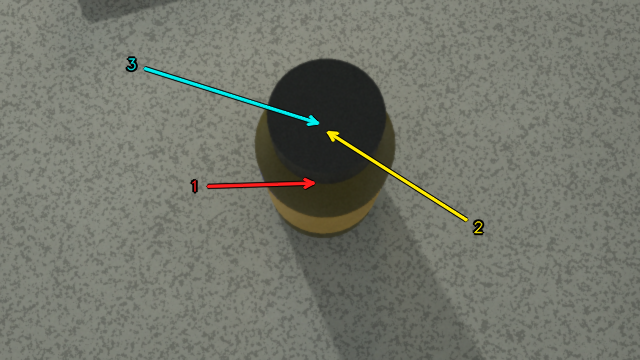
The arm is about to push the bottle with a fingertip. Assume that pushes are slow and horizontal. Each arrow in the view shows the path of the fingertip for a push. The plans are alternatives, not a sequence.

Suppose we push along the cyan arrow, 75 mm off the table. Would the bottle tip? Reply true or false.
true

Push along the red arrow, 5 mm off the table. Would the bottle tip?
No.
